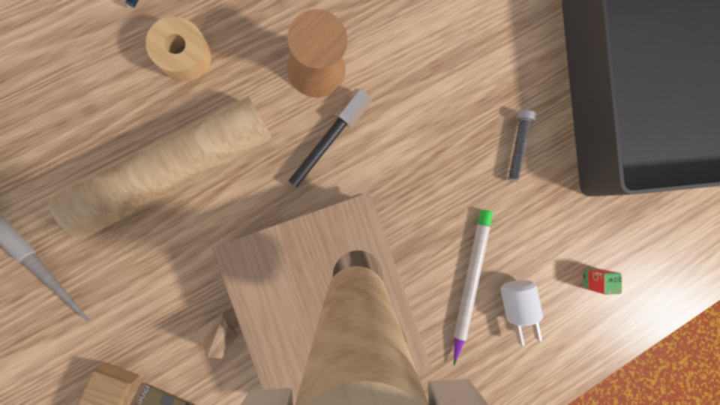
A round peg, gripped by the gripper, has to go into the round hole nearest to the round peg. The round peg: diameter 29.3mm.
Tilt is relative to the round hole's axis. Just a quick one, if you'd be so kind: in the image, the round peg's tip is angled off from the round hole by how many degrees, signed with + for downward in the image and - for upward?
-2°
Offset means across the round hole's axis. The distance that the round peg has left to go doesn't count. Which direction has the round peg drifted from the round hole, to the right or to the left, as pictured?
It has drifted to the left.
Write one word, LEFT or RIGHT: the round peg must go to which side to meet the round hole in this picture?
RIGHT
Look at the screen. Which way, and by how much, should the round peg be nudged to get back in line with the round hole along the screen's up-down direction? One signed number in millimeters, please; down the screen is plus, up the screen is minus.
-3.5 mm
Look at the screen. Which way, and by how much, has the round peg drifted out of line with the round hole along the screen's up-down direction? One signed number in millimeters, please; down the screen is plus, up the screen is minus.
+3.5 mm
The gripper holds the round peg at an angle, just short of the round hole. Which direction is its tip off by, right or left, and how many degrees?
Right, 6 degrees
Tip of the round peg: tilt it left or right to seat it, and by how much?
Left by 6°
